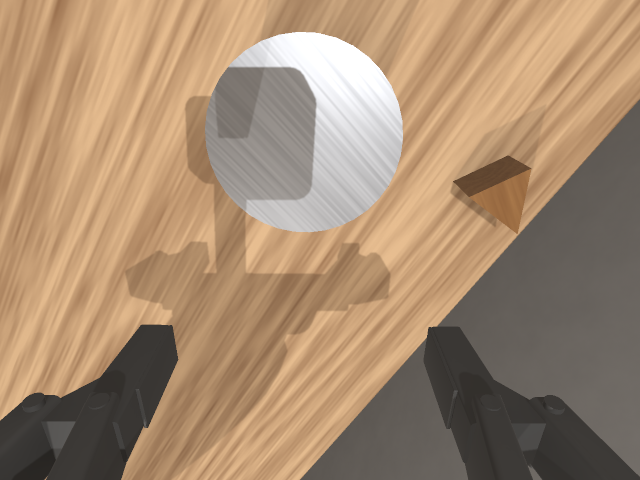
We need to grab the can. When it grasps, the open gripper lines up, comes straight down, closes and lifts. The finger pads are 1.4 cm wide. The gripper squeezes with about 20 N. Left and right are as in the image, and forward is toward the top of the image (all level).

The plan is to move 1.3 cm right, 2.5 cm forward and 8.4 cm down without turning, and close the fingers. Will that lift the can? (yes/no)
no

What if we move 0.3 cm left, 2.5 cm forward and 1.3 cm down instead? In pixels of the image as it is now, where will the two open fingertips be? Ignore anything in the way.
(167, 254) and (414, 256)

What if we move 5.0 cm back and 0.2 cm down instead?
(197, 445) and (409, 446)

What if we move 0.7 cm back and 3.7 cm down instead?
(207, 297) and (401, 298)
